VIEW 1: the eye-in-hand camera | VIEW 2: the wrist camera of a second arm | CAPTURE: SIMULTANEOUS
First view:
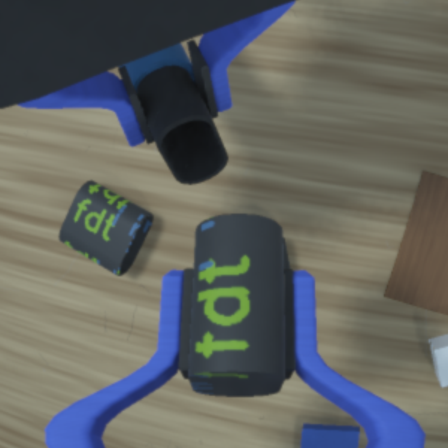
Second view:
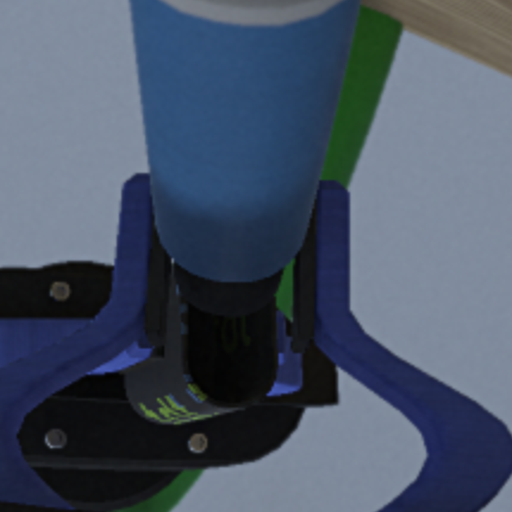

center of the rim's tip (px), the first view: [194, 152]
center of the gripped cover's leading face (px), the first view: [239, 244]
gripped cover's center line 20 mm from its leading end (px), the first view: [237, 330]
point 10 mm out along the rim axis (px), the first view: [207, 181]
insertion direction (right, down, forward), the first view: [-0.32, -0.71, 0.63]
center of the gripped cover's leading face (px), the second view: [230, 322]
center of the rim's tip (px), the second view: [236, 225]
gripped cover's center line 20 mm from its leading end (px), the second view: [189, 341]
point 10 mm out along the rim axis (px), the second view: [234, 248]
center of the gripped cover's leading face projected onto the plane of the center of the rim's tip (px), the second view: [236, 259]
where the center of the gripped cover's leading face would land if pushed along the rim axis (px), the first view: [191, 139]
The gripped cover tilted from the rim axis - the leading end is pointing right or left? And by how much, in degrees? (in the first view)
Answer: 23 deg right
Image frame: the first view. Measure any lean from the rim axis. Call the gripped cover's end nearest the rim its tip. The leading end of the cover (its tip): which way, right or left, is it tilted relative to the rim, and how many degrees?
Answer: Right, 23°
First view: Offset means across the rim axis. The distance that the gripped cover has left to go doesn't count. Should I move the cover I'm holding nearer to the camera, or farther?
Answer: I should move it farther.
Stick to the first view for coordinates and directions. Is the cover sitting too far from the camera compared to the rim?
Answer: No
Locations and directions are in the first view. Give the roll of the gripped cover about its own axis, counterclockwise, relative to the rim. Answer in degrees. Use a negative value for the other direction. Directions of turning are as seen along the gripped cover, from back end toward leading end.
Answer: -12
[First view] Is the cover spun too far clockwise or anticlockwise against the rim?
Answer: clockwise
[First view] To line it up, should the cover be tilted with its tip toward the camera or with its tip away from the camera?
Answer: Tilt it 2° with its tip away from the camera.
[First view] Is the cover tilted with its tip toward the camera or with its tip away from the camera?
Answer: It's tilted 2° with its tip toward the camera.
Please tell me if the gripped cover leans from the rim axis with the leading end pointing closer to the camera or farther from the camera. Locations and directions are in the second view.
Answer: closer
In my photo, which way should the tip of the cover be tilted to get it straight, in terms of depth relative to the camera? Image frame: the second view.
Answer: Away from the camera
